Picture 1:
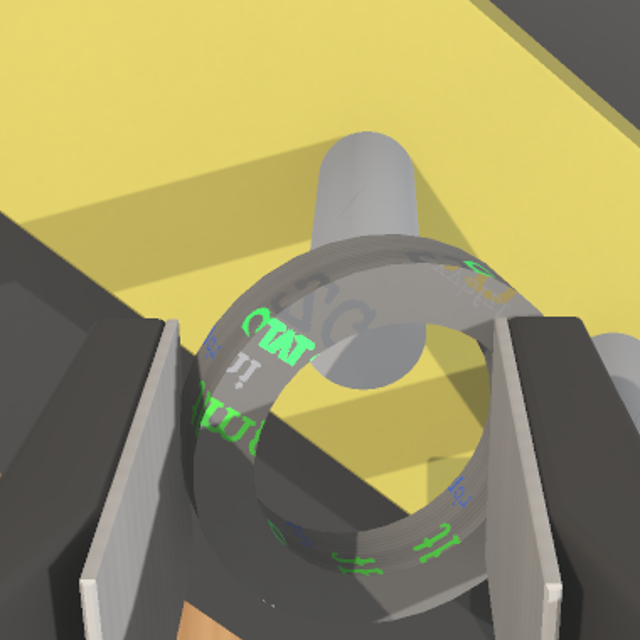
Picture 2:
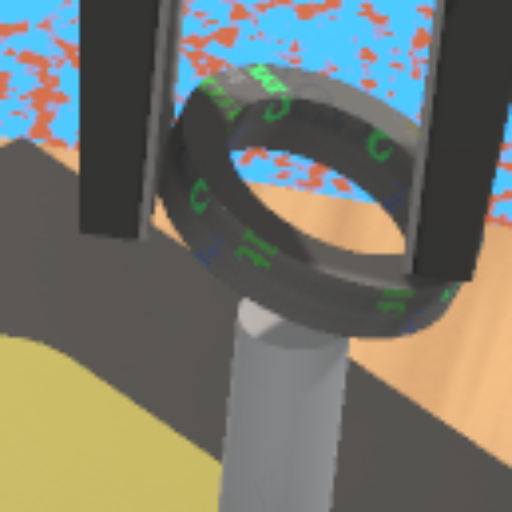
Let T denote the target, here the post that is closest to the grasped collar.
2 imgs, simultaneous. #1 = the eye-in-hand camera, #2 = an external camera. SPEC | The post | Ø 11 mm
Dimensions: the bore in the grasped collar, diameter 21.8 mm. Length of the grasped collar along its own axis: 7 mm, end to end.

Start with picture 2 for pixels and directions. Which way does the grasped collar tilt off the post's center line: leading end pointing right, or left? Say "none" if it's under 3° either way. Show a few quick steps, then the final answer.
Leading end at (305, 227)
10 mm back along its center line: (349, 148)
If it were straight, that would be at (315, 138)
The difference has a component of 34.6 px right
At about 10.72 px/mm, that's 34.6 / 10.72 = 3.2 mm
Its back end leans asin(3.2 / 10) = 19° that way, so its leading end points left
Answer: Left

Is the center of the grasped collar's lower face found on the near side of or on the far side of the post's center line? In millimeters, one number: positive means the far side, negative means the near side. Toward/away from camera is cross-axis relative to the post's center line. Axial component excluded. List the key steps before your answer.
Picture 2: leading end at (305, 227), post at (295, 316)
Picture 1: leading end at (364, 416), post at (363, 333)
Let g be the gap along the axis, d the offset away from picture 2's camera, and s the offset to the right in picture 2
s ≈ 0.1 mm
In picture 2 it looks 8.4 mm out along the axis: 0.82 g + 0.57 d = 8.4
In picture 1 it looks 6.7 mm out along the axis: 0.41 g - 0.91 d - 0.06 s = 6.7
Solving: g = 11.7 mm, d = -2.1 mm
Answer: -2.1
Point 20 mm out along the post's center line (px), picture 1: (361, 442)
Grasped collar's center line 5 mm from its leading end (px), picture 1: (384, 444)
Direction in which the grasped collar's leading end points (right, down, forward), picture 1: [-0.26, -0.43, 0.86]
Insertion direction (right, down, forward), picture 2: [-0.06, 0.74, 0.67]
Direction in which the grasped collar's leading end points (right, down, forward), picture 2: [-0.37, 0.65, 0.66]
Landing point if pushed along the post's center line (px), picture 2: (294, 329)
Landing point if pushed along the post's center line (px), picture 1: (365, 355)

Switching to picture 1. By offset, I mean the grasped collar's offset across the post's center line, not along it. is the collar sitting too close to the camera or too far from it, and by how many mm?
too far from the camera, 2.1 mm
